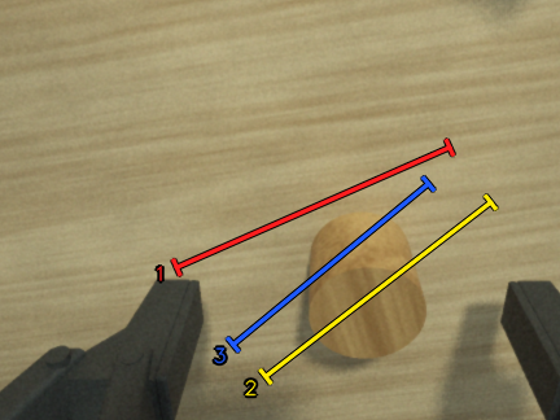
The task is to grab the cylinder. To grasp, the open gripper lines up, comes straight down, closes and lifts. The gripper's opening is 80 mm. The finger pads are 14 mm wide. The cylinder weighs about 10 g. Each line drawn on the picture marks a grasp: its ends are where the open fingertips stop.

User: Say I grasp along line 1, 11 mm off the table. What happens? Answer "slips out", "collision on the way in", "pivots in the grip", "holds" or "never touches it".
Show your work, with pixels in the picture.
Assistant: Open fingertips: [176, 267] and [449, 147]
Way in: clear.
Between the pads: nothing. They close 5 mm to the side of it.
Answer: never touches it
